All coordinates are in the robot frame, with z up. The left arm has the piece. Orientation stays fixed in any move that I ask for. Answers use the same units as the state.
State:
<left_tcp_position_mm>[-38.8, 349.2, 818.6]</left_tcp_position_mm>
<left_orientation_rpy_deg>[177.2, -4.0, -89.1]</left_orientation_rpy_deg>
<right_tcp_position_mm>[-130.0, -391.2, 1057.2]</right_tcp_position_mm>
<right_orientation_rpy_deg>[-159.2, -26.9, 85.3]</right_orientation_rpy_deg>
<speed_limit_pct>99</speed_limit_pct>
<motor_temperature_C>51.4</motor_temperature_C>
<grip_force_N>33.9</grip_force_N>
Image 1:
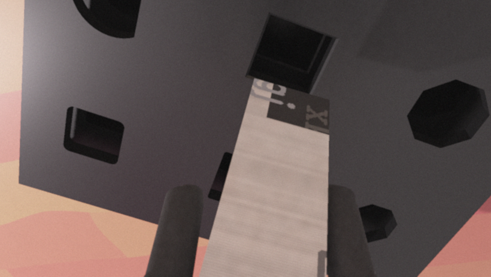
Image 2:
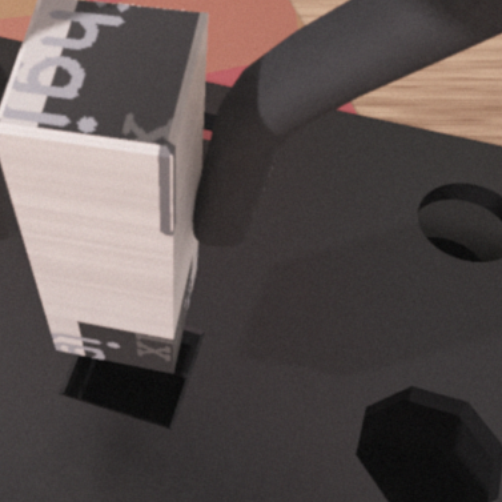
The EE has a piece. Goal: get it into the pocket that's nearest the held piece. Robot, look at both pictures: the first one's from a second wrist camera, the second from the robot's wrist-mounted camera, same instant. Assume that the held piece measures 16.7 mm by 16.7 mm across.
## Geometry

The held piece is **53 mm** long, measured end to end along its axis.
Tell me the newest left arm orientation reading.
[177.2, -4.0, -89.1]
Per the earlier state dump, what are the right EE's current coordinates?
[-130.0, -391.2, 1057.2]
